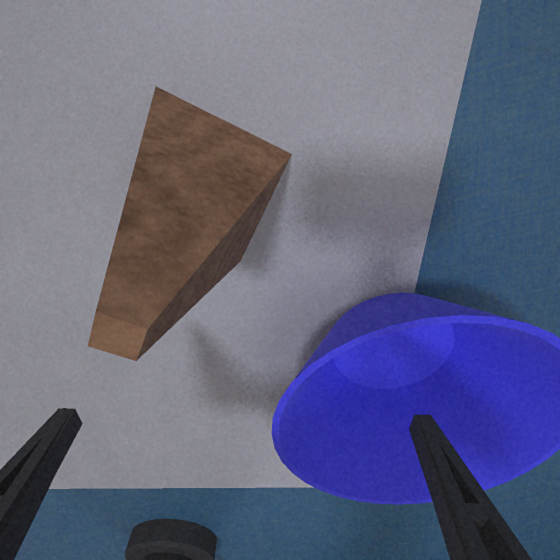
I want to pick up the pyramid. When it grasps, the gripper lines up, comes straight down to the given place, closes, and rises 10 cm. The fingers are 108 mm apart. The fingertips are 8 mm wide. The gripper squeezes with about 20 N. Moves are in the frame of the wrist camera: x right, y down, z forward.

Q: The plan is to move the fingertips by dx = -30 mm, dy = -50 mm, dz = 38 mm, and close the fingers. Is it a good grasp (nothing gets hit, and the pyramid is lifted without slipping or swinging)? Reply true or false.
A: false

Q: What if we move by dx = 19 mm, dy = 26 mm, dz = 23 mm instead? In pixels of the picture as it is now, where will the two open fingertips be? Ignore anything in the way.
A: (161, 458) and (436, 463)

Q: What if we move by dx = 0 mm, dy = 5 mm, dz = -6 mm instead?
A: (67, 439) and (418, 445)

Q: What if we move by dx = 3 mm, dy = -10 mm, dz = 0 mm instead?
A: (89, 384) and (420, 389)
